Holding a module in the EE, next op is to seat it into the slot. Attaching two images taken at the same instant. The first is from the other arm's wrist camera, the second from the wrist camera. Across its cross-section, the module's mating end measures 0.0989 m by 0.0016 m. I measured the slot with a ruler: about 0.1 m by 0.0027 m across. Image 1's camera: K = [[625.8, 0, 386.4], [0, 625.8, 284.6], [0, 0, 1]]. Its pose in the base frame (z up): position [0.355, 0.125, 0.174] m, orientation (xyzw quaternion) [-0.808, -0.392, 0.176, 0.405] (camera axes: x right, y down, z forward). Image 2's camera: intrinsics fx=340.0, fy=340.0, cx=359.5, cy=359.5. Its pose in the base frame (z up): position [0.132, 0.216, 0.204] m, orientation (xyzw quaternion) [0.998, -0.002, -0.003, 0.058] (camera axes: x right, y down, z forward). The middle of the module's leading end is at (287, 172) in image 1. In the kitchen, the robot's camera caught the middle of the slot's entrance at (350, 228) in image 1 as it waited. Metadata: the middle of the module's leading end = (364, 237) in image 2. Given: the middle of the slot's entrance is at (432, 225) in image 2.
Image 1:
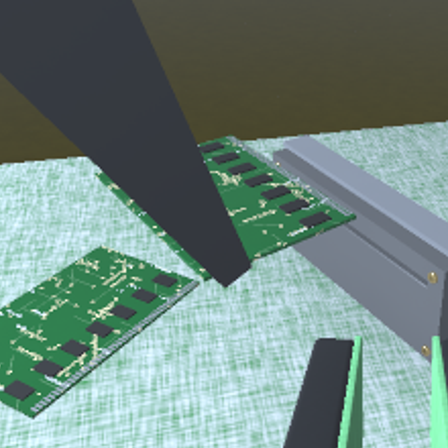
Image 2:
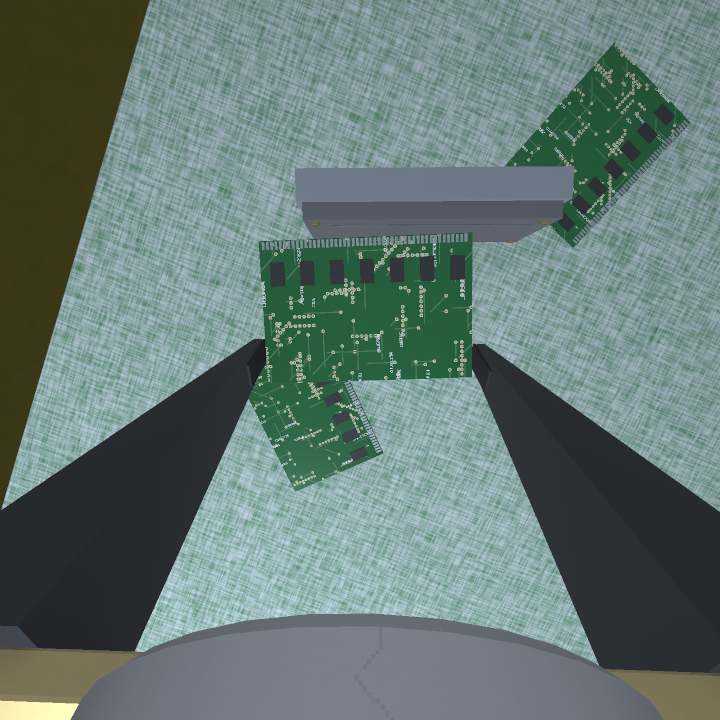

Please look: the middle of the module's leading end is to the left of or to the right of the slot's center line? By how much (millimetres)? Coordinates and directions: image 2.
Left, 32.4 mm
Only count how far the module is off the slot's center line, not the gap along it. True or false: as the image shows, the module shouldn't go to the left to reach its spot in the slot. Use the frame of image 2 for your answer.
True
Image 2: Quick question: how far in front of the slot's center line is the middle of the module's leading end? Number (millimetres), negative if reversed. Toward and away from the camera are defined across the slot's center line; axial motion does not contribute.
19.1
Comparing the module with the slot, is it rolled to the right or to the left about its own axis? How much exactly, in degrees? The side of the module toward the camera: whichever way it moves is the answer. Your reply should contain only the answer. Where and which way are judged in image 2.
Left, 1°
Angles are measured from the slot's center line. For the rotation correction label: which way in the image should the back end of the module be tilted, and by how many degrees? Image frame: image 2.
Left, 2°
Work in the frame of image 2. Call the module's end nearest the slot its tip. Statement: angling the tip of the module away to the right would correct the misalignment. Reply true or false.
true
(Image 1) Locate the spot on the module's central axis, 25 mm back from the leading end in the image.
(238, 189)
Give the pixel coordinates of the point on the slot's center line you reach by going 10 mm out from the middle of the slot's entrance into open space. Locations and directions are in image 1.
(331, 235)
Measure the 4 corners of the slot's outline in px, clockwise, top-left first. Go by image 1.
(290, 182), (423, 279), (423, 285), (290, 187)
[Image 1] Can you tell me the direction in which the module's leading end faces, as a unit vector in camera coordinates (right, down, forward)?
[0.76, -0.38, 0.53]
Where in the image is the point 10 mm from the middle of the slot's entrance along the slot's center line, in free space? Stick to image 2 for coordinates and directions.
(431, 245)
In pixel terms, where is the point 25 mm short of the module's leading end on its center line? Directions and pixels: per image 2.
(366, 291)
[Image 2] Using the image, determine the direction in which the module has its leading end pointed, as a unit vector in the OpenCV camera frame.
[-0.04, -0.99, -0.11]
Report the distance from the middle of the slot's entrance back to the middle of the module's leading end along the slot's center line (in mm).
9.2 mm
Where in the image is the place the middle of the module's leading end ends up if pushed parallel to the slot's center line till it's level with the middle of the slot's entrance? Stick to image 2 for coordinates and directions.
(364, 216)
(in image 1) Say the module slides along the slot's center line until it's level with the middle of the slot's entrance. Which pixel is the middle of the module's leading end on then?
(305, 166)
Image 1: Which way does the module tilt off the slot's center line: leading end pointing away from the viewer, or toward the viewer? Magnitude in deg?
Away, 1°
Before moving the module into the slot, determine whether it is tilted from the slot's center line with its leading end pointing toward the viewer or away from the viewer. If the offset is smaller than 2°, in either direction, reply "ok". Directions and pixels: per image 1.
ok
